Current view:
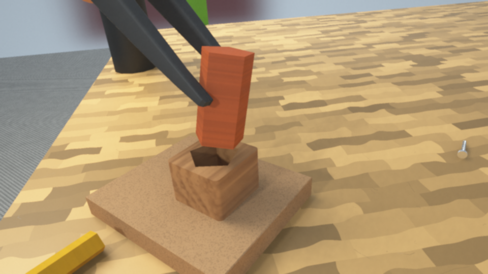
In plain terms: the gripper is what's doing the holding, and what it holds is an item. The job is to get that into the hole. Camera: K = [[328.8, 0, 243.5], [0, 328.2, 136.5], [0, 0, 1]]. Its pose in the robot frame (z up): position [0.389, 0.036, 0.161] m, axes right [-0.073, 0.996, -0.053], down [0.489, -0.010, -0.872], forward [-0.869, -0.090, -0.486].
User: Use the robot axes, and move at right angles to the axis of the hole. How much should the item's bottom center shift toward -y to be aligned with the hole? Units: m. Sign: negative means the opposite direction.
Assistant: +0.0053

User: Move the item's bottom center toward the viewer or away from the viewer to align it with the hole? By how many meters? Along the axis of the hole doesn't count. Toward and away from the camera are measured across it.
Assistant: Away, 0.0042 m

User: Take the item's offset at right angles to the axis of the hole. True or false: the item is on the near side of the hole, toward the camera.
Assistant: True

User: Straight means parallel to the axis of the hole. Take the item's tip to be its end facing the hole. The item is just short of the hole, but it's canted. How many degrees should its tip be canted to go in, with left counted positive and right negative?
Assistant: -10.7°

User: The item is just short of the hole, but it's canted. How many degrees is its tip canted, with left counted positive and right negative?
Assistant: +10.7°

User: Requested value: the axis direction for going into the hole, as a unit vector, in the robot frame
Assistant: [0.00, 0.00, -1.00]

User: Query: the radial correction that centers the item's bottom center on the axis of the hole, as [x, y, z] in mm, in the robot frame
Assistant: [-3.2, -5.3, 0.0]

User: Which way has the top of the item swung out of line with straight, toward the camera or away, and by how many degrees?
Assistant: Away from the camera, 4.6°

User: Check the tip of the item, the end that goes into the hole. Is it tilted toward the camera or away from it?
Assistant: Toward the camera

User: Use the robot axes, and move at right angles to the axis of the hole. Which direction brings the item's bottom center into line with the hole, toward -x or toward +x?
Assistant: -x
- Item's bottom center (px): (218, 138)
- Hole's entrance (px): (213, 154)
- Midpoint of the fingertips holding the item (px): (228, 98)
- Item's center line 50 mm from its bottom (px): (227, 58)
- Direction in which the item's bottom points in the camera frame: [-0.12, 0.91, 0.39]
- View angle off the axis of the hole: 58.4°
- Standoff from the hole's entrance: 0.0134 m
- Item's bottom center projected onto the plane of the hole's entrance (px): (220, 156)
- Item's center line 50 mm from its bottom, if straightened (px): (210, 59)
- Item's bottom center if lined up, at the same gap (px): (211, 136)
